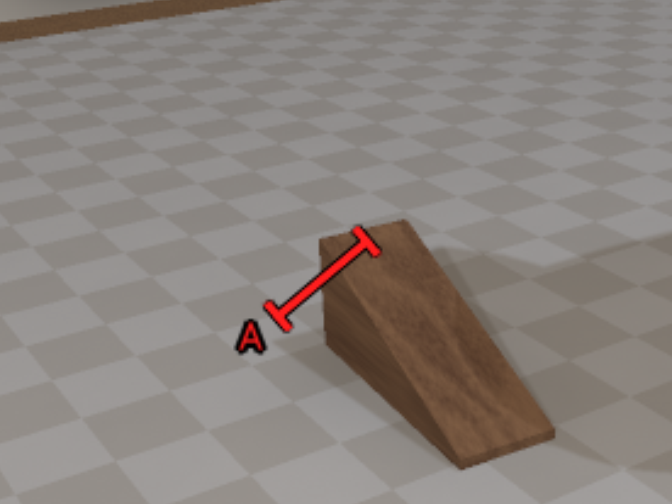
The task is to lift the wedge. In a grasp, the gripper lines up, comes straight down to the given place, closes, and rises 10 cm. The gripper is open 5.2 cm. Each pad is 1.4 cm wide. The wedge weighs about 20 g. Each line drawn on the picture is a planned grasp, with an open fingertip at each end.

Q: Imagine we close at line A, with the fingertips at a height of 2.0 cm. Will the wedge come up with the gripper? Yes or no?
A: No
